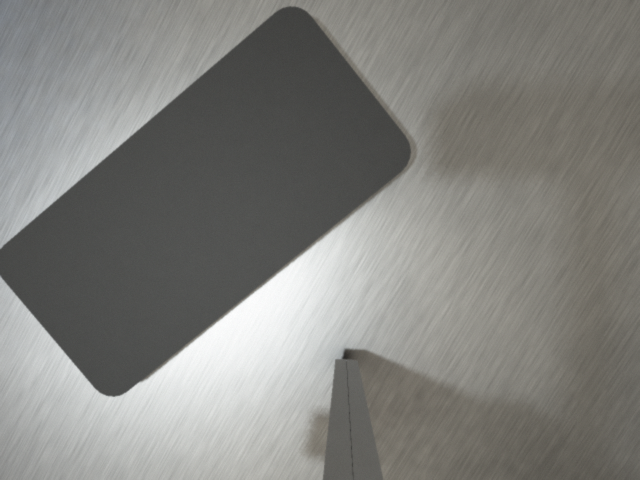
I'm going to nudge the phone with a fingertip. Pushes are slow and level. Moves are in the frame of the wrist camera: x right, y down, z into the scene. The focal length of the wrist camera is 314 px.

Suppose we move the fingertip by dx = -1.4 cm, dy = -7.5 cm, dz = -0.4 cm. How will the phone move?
It slides, and turns counterclockwise by about 15° (seen from above).

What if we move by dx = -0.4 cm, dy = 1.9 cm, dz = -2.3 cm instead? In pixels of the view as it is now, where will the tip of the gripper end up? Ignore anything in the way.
(338, 453)
